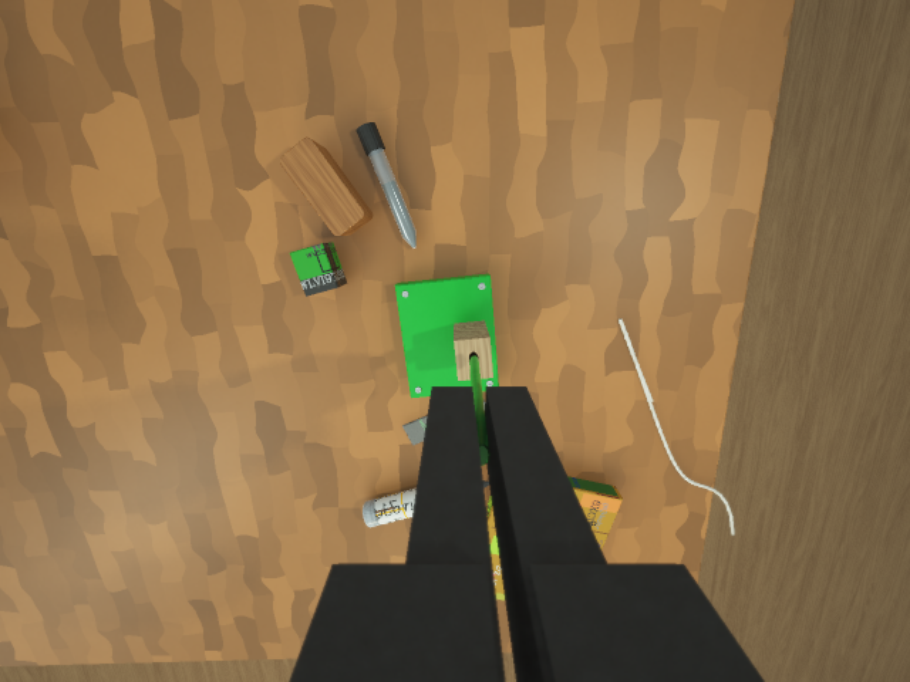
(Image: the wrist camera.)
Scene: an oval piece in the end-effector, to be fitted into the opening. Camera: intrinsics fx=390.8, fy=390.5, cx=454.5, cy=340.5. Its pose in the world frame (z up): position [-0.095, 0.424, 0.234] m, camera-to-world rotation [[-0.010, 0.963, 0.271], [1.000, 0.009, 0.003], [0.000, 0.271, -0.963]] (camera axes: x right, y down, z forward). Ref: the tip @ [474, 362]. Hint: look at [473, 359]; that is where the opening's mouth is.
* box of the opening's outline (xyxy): [468, 351, 478, 367]
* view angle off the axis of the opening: 19°
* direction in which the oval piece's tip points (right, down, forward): [0.01, -0.32, 0.95]
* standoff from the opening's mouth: 8.8 mm
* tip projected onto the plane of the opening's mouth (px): [473, 357]
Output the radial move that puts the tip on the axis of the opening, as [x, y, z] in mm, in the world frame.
[1.3, 0.3, 0.0]
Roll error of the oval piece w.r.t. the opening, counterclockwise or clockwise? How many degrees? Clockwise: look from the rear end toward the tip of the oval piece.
clockwise, 6°
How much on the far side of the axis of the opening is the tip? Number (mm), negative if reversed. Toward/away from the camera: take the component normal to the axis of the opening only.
-1.3
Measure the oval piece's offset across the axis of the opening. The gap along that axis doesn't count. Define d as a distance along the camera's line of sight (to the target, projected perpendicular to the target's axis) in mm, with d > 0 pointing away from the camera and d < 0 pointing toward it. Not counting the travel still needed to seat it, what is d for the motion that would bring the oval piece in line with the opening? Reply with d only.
1.3
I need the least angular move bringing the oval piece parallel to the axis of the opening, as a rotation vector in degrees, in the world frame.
[-1, -3, 0]
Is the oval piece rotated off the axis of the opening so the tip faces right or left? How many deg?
right, 1°
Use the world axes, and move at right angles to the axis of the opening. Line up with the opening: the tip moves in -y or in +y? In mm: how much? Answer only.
+y, 0.3 mm
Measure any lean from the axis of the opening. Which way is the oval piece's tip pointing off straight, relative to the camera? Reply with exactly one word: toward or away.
toward
